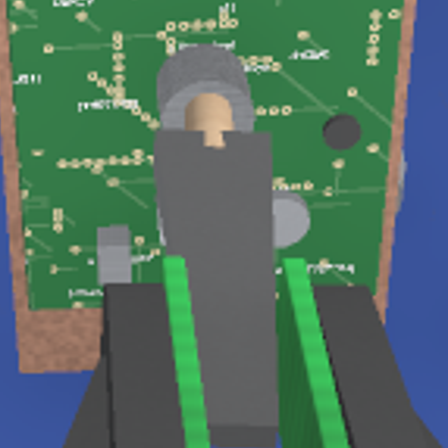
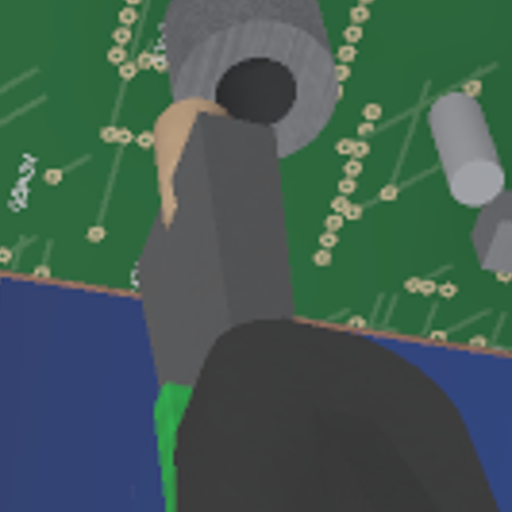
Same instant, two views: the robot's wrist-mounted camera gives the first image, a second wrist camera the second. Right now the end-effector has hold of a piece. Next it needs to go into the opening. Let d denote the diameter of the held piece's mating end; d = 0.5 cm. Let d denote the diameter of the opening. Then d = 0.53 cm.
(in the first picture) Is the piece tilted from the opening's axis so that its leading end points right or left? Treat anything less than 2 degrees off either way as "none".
Right
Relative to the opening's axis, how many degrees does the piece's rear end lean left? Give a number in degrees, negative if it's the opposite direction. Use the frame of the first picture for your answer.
2
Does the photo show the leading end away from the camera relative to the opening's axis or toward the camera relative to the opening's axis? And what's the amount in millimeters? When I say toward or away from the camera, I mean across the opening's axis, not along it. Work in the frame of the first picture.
Toward, 4.5 mm
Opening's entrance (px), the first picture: (207, 121)
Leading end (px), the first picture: (207, 111)
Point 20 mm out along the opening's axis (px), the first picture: (225, 224)
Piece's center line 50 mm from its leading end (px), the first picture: (236, 426)
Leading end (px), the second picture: (193, 130)
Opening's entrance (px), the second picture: (256, 93)
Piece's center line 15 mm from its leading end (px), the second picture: (214, 272)
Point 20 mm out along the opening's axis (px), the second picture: (294, 266)
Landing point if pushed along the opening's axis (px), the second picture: (185, 89)
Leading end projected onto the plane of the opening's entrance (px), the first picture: (203, 87)
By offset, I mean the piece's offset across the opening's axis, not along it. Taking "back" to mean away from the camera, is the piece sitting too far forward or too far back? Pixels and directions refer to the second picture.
too far forward
